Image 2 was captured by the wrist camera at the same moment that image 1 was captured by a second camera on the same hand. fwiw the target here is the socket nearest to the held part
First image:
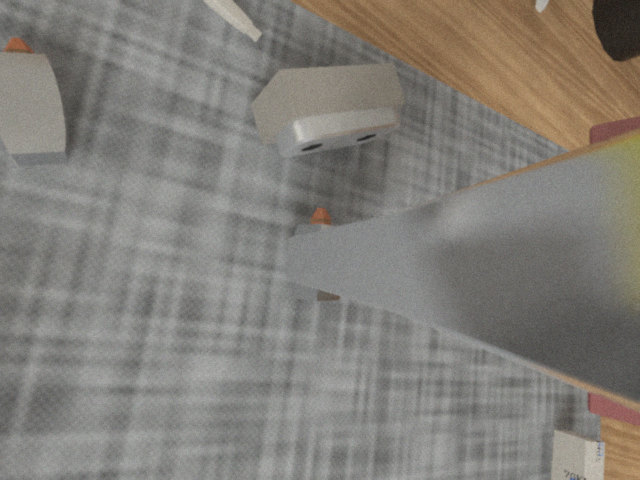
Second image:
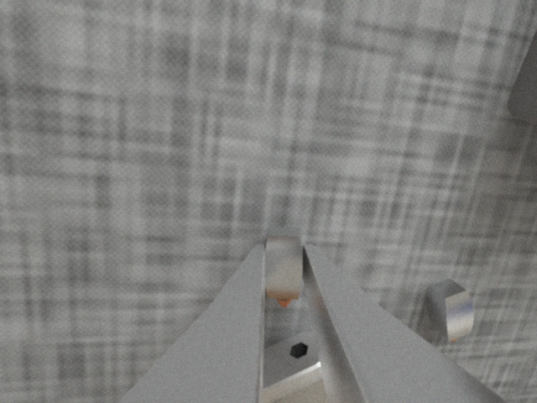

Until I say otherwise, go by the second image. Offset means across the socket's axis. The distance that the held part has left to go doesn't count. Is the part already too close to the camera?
No

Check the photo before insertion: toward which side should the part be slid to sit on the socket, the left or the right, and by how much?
The left, 1.4 mm

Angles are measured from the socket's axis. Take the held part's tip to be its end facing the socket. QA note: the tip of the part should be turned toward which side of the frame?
Right

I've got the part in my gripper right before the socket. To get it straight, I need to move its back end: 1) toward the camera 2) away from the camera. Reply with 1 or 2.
1

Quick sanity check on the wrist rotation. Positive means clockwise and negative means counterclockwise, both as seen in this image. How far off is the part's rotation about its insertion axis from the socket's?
18°

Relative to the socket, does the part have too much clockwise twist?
Yes.

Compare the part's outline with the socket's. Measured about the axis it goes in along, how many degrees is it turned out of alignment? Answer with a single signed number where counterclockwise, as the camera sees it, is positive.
-18 degrees
